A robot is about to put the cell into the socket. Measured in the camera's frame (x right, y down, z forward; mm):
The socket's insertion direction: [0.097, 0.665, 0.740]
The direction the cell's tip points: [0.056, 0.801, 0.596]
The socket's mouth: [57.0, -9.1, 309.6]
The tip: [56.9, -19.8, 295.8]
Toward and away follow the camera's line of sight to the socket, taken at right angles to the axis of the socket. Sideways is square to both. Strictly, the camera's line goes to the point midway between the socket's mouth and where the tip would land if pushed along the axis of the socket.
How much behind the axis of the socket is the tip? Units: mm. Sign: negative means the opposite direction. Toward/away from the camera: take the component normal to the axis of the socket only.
-1
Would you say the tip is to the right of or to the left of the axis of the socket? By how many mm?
right, 2 mm
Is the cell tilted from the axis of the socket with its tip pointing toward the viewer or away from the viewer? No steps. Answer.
toward
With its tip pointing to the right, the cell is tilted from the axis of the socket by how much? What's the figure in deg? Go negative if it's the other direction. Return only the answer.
0
